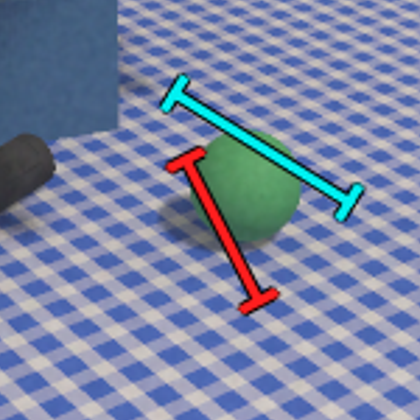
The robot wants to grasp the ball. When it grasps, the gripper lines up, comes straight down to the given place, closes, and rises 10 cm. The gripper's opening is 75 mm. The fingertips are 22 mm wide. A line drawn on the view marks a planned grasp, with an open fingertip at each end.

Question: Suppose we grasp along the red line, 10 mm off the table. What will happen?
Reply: It's held firmly, and lifts cleanly.
